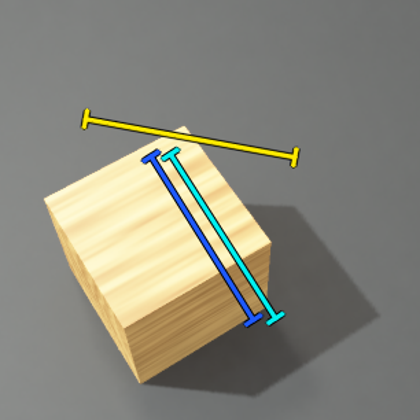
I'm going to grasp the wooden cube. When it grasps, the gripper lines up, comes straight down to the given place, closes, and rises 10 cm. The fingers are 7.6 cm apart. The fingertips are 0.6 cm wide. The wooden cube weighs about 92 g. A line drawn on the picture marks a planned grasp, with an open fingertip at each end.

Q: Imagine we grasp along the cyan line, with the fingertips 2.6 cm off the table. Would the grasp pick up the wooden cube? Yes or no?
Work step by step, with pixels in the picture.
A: Open fingertips: (170, 154) and (275, 318)
Way in: clear.
The fingers overlap it by 2.8 cm from their tips.
Width at the pads: 5.3 cm
Once gripped, the pads press on it head-on.
Weight: about 92 g
Center of mass: (162, 256), 2.3 cm horizontally from the middle of where it's gripped
The pads can hold that.
Answer: Yes
